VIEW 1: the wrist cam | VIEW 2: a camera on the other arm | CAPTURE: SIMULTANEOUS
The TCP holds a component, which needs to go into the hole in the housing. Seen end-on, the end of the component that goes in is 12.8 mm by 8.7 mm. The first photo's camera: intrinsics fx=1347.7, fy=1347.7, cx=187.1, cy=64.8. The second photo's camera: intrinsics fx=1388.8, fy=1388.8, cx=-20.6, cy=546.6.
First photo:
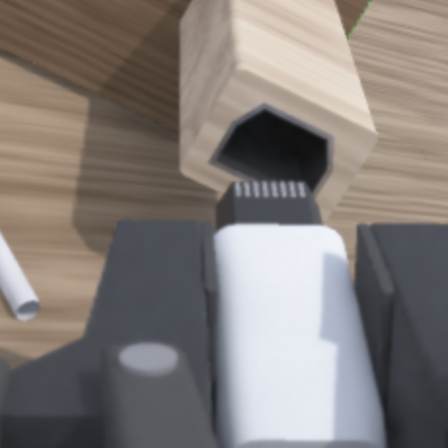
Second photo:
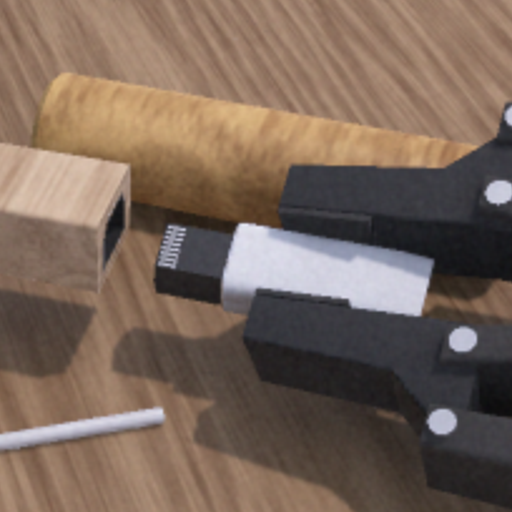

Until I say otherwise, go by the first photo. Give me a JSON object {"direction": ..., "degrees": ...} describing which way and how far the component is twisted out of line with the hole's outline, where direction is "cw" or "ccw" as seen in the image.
{"direction": "ccw", "degrees": 26.6}
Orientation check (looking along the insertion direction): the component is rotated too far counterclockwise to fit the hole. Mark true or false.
True
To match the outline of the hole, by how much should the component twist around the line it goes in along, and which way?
Clockwise, 26.6°.
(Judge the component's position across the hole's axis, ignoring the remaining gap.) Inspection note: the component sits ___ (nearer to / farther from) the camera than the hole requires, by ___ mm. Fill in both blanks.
Farther from, 2.8 mm
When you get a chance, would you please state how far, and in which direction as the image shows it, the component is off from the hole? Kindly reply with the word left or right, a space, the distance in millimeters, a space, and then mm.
left 2.5 mm
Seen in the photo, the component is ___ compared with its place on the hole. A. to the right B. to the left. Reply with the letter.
B
